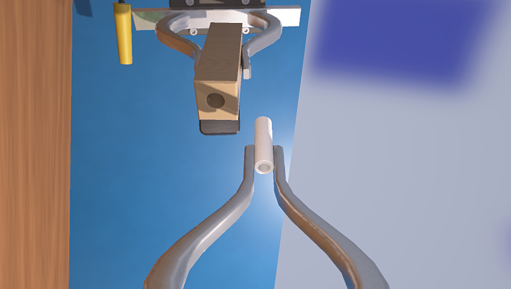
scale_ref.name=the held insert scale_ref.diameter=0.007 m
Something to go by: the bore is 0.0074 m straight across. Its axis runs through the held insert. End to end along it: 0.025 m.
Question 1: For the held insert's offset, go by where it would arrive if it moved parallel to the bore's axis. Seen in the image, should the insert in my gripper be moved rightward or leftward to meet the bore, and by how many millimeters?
Leftward, 20 mm

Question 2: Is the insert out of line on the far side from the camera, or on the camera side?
On the far side from the camera, 7 mm.

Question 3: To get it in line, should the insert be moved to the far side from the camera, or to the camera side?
To the camera side, 7 mm.
